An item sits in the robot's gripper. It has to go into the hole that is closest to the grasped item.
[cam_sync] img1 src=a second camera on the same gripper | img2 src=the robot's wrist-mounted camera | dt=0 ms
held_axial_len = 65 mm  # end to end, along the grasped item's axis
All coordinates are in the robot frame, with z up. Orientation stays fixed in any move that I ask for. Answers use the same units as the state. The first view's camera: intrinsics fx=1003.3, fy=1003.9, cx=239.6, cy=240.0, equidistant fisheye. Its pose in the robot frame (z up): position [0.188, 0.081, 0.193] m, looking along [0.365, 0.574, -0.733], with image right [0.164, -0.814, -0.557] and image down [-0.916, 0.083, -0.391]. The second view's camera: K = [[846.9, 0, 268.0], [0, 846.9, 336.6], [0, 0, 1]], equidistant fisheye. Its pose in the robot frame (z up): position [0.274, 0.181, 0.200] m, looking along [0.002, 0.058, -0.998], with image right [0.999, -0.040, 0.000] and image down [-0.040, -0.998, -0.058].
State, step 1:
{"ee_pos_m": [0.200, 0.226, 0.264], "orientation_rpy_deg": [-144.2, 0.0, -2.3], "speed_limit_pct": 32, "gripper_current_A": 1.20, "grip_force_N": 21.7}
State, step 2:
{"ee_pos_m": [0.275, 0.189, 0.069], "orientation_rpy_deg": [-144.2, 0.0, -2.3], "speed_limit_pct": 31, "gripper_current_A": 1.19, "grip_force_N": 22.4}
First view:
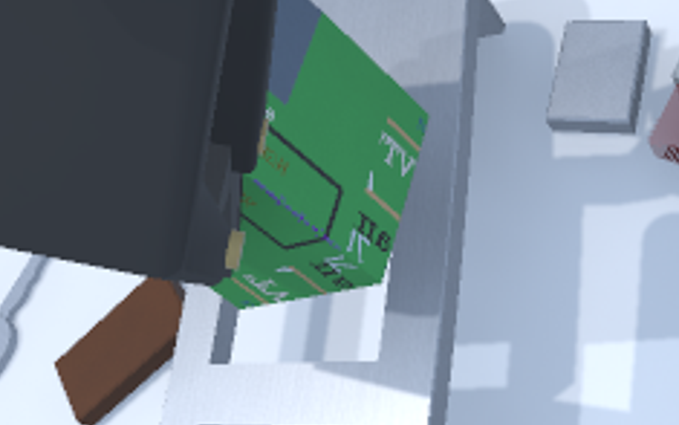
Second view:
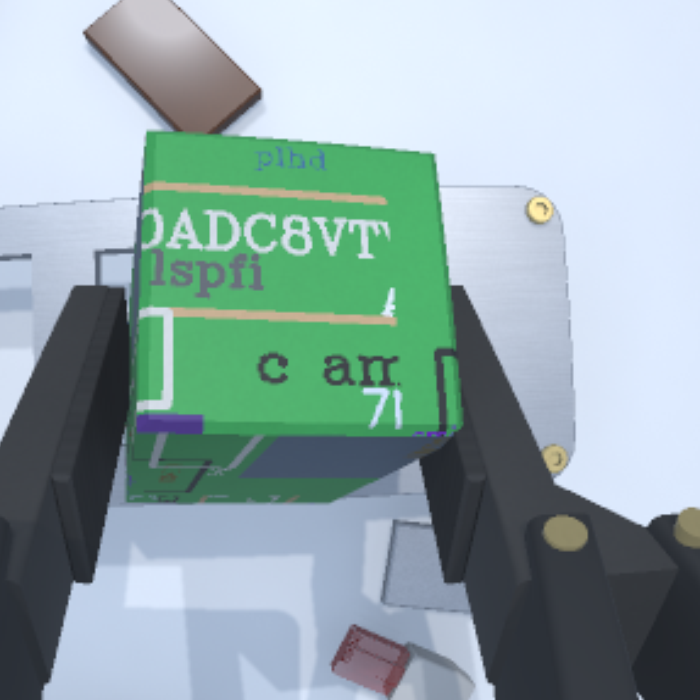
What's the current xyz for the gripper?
[0.275, 0.189, 0.069]
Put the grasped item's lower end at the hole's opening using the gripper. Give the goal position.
[0.268, 0.201, 0.060]
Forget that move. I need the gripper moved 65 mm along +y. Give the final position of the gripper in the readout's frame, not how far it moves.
[0.275, 0.254, 0.069]
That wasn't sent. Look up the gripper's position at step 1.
[0.200, 0.226, 0.264]
